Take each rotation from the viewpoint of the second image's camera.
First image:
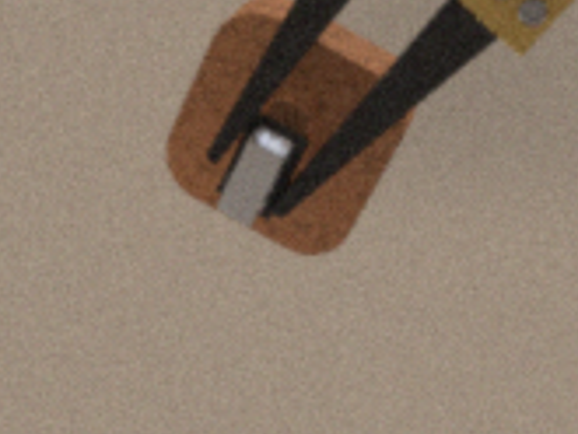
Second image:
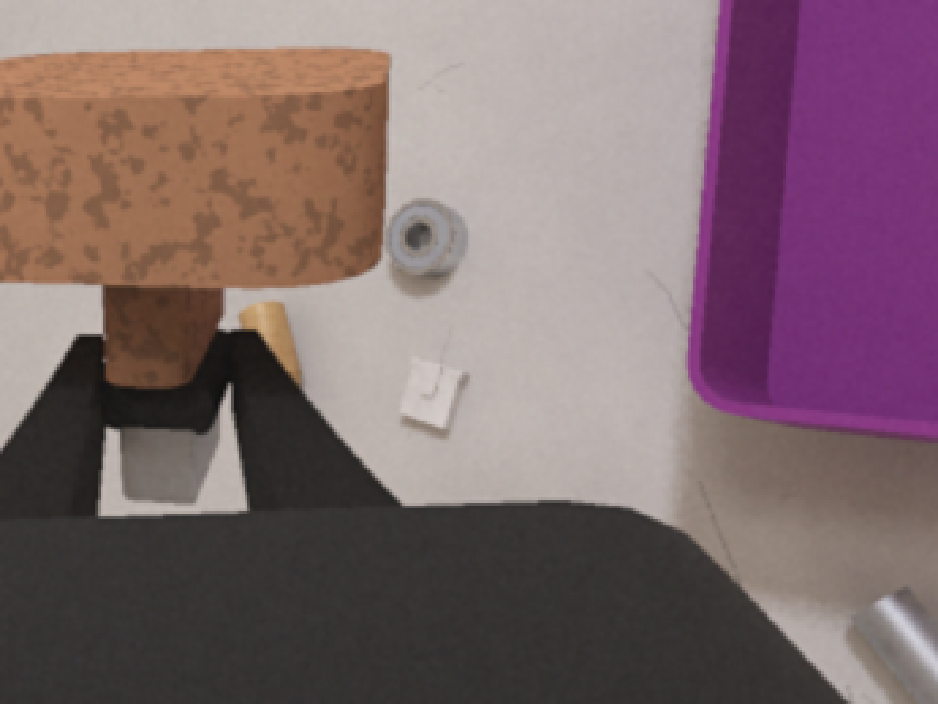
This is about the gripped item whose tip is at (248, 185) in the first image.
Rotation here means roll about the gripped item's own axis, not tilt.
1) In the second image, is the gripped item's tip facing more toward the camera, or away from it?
Away
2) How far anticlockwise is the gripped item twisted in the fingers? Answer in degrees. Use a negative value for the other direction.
-12
